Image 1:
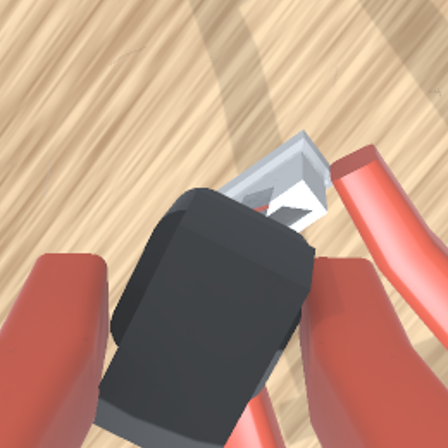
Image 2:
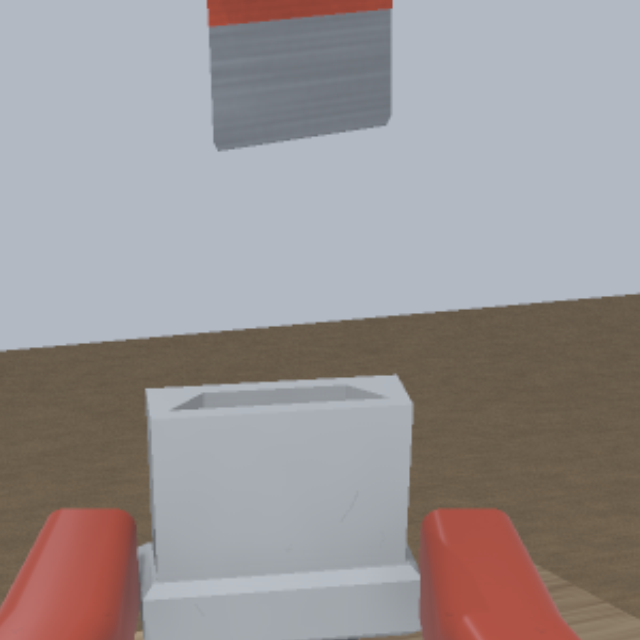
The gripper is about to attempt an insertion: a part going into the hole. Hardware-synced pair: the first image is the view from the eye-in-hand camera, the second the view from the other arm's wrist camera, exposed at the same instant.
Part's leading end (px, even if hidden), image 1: (234, 238)

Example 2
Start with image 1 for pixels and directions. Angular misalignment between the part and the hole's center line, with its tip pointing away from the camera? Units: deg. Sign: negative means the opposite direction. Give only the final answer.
2

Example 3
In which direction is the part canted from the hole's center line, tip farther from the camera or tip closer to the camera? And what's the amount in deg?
Farther, 2 degrees

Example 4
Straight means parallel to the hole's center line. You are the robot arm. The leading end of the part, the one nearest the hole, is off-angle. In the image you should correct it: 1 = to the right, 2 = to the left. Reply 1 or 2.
2
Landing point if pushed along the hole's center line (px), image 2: (293, 363)
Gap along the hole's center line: 21.3 mm
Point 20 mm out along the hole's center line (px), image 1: (251, 284)
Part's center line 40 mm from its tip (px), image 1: (195, 348)

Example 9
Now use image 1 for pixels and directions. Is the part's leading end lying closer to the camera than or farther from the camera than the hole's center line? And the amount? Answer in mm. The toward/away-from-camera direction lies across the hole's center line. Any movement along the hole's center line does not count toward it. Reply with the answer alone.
Closer, 7.1 mm
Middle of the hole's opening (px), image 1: (255, 237)
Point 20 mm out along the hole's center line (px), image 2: (278, 174)
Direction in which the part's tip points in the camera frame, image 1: [0.13, -0.30, 0.95]

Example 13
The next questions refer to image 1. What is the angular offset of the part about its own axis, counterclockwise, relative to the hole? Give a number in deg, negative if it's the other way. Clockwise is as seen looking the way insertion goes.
27
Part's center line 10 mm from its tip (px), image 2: (293, 14)
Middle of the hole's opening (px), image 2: (277, 396)

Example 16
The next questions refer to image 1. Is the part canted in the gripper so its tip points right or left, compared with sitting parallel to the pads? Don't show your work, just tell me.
Right
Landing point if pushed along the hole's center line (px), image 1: (240, 192)
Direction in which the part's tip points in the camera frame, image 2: [0.02, 0.91, 0.41]
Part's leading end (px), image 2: (295, 135)
